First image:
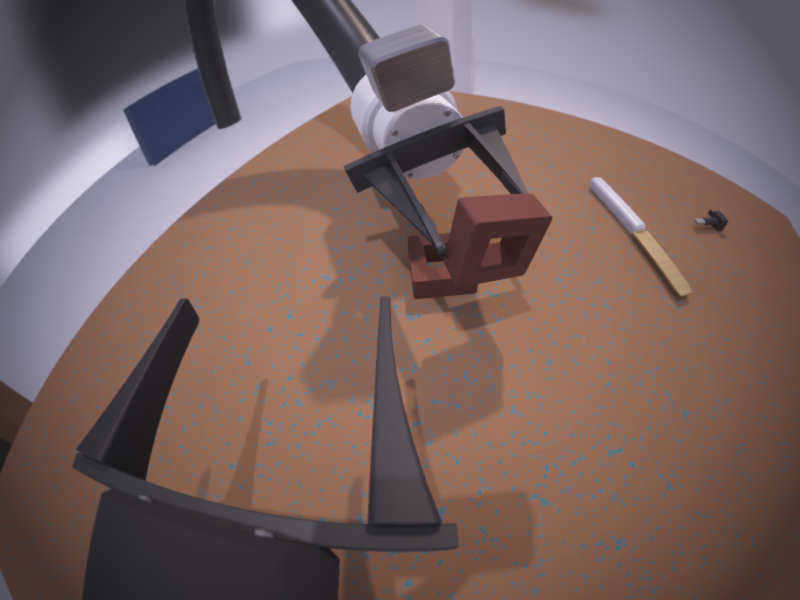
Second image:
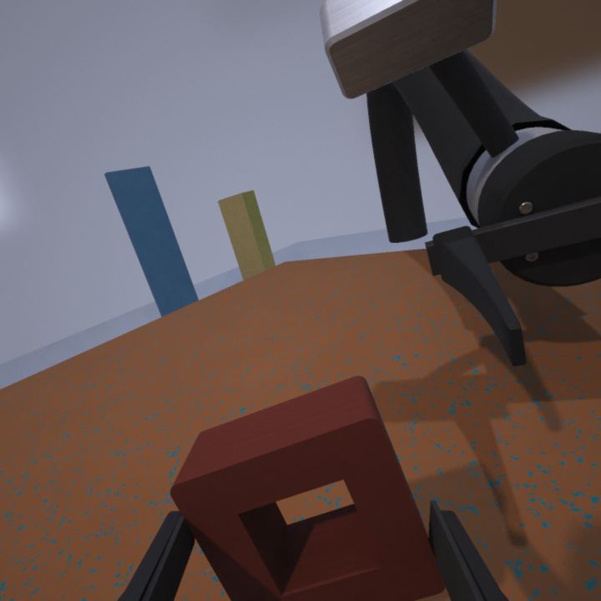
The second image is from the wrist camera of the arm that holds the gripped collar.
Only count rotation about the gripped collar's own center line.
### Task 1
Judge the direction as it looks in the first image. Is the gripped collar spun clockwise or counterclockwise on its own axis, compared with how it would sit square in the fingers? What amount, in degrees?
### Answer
clockwise, 21.4°
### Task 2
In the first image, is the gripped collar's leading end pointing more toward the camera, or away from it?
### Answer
toward
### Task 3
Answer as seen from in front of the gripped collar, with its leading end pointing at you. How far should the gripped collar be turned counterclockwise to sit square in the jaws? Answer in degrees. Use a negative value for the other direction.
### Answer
21.4
